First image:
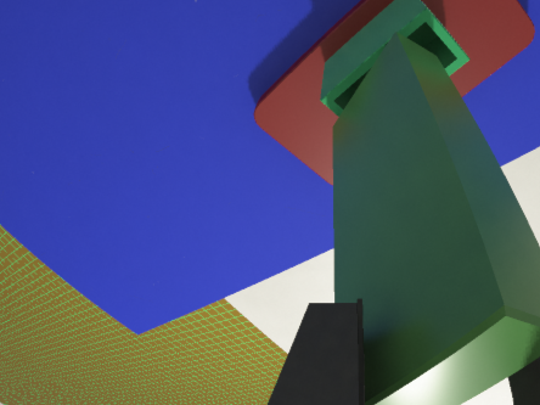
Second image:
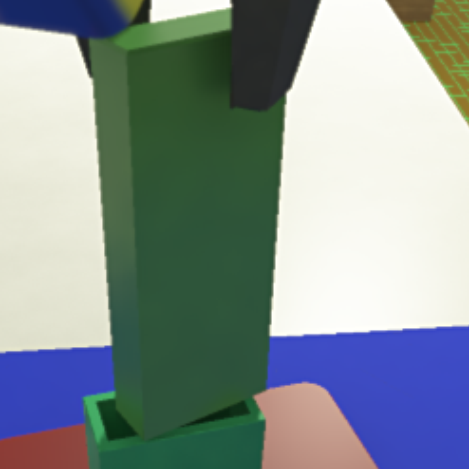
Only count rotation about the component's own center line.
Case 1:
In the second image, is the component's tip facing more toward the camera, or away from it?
away
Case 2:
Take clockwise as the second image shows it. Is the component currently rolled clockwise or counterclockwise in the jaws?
clockwise
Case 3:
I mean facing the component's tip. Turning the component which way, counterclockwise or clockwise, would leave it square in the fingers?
clockwise
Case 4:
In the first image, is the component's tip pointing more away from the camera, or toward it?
away
